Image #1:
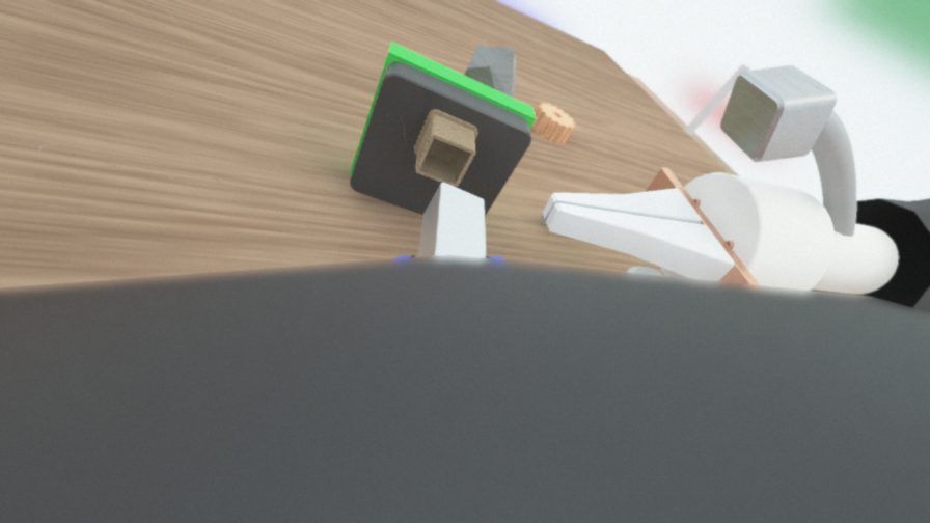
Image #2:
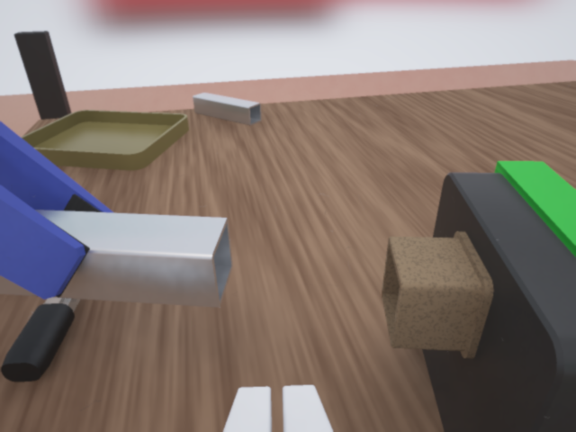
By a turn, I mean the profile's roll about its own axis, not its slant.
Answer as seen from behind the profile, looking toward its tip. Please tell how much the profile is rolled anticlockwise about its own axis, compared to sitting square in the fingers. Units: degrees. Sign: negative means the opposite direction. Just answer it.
-25
